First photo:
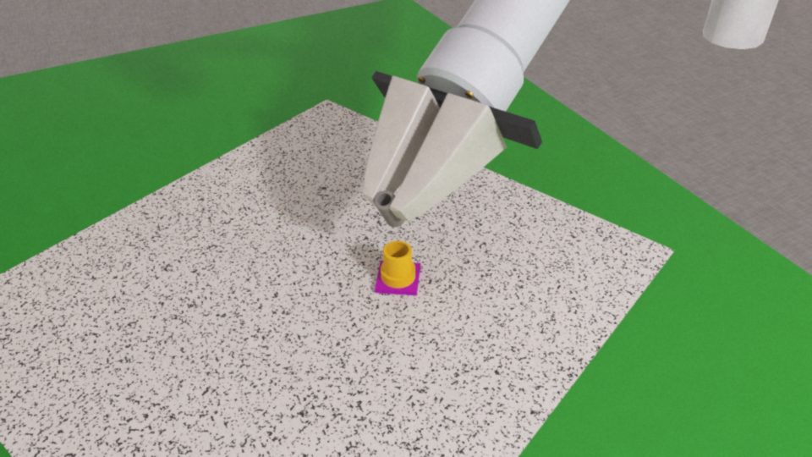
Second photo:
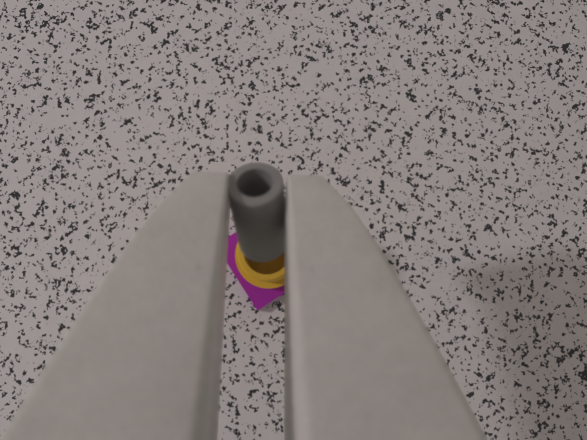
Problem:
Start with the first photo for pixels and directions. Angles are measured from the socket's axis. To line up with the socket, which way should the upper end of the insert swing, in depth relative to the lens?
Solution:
Away from the lens

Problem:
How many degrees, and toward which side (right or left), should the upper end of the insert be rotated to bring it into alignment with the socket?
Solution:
15.5° to the right

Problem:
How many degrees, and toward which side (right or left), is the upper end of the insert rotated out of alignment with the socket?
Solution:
15.5° to the left

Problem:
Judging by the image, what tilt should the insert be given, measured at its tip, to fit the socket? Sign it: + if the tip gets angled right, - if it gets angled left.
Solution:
-15.5°
